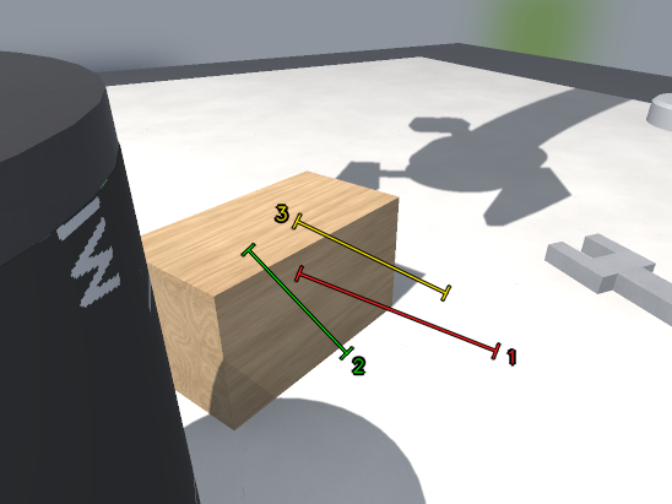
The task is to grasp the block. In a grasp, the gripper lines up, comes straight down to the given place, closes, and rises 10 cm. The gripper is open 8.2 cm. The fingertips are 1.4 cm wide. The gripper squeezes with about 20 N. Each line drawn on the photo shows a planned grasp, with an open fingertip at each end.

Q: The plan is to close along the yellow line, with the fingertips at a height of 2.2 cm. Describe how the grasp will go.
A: It's held firmly, and lifts cleanly.
